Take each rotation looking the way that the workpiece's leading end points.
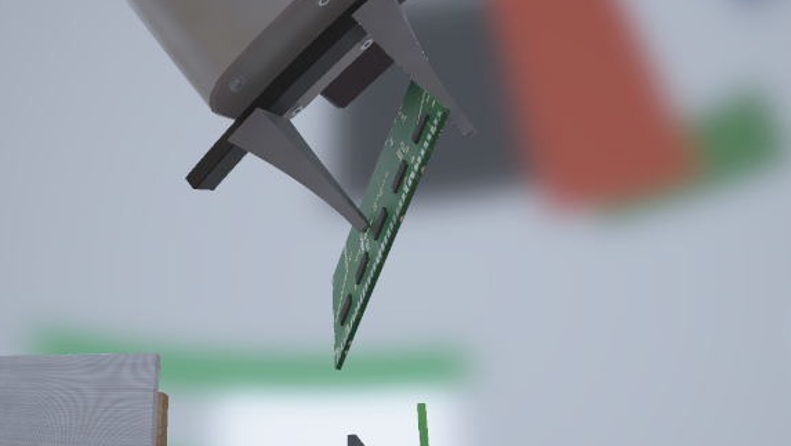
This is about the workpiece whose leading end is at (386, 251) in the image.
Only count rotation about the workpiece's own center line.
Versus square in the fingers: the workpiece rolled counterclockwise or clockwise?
Clockwise

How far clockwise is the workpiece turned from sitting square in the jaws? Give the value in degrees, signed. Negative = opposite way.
25.3
